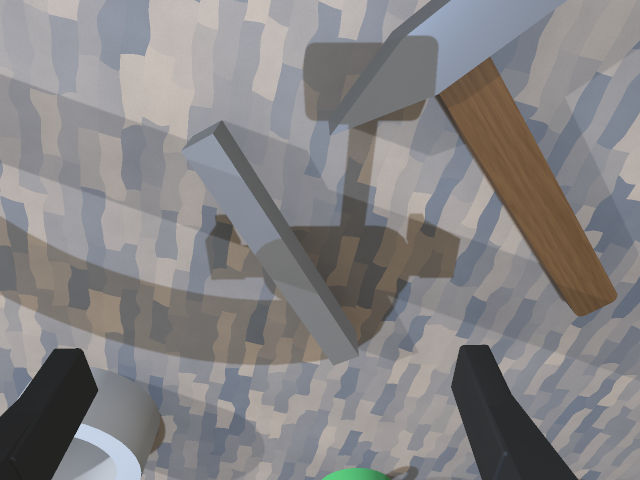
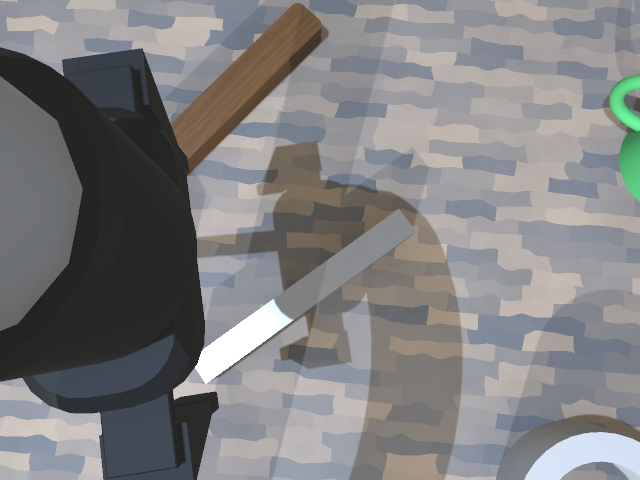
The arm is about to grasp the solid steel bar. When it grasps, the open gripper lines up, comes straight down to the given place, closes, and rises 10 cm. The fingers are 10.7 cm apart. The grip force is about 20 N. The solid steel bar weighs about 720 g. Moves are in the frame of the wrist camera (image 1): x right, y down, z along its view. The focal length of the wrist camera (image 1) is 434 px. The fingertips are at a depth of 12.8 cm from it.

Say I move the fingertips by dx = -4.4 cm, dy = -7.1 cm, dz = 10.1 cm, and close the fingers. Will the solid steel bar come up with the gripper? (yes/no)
no

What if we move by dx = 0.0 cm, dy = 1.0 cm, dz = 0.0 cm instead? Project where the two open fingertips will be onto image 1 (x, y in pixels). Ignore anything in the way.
(91, 405) and (454, 401)

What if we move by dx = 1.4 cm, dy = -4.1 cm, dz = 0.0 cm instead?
(139, 232) and (502, 229)

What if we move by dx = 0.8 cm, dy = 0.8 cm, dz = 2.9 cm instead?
(156, 367) and (452, 364)

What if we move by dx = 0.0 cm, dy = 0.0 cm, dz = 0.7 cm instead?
(103, 363) and (448, 360)
